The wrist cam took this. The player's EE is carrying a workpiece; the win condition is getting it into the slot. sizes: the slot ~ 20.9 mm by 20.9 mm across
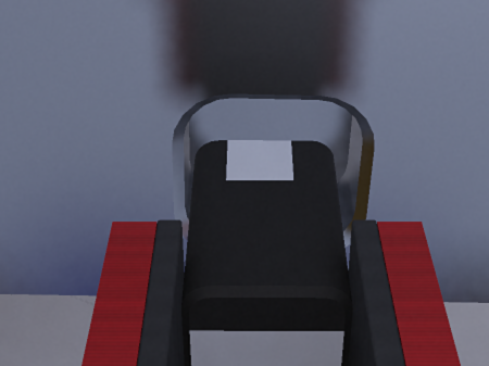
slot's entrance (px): (271, 181)
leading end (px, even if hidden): (263, 193)
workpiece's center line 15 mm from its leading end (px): (265, 287)
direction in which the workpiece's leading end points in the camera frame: [0.00, -0.57, 0.82]
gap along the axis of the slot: 9 mm
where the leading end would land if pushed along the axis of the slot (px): (262, 149)
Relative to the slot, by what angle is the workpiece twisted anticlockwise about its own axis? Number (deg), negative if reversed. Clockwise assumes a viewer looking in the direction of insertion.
1
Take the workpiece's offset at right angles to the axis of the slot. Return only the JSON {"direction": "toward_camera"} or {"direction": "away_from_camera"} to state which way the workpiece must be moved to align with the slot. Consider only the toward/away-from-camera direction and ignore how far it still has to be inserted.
{"direction": "away_from_camera"}
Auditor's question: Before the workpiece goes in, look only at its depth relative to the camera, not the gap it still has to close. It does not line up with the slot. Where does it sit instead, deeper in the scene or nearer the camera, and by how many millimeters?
Nearer the camera, 4 mm
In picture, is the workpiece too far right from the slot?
No
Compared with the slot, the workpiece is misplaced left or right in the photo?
Left
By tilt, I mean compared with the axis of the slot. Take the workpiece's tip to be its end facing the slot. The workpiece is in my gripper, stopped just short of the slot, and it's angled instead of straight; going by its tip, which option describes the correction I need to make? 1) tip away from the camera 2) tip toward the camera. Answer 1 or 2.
1
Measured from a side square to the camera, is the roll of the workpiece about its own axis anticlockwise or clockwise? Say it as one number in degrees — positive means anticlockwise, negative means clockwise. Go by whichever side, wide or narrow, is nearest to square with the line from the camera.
-1
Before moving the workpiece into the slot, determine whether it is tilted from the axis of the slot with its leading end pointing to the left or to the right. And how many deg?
0°
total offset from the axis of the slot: 5 mm
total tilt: 2°
